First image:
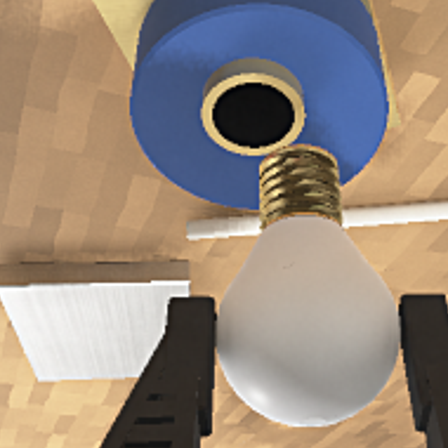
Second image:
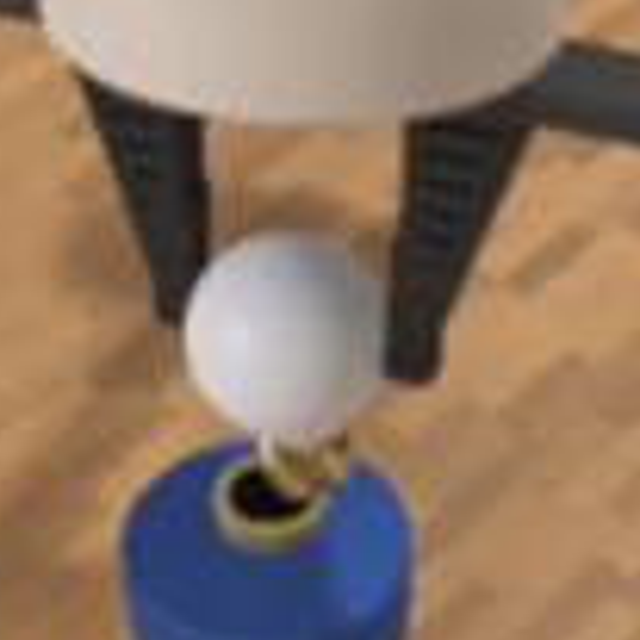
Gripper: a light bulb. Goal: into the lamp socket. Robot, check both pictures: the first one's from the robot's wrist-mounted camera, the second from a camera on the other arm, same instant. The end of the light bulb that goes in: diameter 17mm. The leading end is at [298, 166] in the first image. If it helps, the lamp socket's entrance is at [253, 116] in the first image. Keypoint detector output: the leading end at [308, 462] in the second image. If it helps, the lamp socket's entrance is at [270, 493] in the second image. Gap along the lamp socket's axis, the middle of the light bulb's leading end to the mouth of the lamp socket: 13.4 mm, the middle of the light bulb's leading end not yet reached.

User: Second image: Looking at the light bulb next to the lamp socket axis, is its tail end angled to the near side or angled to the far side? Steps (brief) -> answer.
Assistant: Leading end at [308, 462]
50 mm back along its center line: [281, 288]
If it were straight, that would be at [302, 245]
The difference has a component of 36.4 px to the near side
At about 3.71 px/mm, that's 36.4 / 3.71 = 9.8 mm
Its tail end leans asin(9.8 / 50) = 11° that way, so its leading end points to the far side
Final answer: near side

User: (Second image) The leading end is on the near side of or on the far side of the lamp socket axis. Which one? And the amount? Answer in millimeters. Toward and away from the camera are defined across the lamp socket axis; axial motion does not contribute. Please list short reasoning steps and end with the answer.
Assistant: The second image: leading end at [308, 462], lamp socket at [270, 493]
The first image: leading end at [298, 166], lamp socket at [253, 116]
Let g be the gap along the axis, d the offset away from the second image's camera, and s the offset to the right in the second image
s ≈ 7.5 mm
In the second image it looks 5.5 mm out along the axis: 0.71 g + 0.7 d - 0.01 s = 5.5
In the first image it looks 10.1 mm out along the axis: 0.64 g - 0.7 d - 0.33 s = 10.1
Solving: g = 13.4 mm, d = -5.7 mm
Final answer: 5.7 mm to the near side
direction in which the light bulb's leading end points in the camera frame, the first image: [-0.05, -0.91, 0.42]
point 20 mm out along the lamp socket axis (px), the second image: [266, 417]
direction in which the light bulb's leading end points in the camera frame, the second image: [0.07, 0.51, 0.86]
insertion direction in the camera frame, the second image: [0.00, 0.68, 0.74]
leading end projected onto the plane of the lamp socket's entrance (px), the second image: [309, 512]
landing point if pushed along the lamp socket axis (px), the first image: [295, 123]

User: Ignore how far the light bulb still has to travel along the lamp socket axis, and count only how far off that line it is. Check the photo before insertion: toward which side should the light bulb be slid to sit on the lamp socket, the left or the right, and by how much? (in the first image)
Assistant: The left, 9.1 mm

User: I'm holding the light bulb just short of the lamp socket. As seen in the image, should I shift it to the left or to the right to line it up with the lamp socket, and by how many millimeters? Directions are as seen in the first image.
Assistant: To the left, 9.1 mm
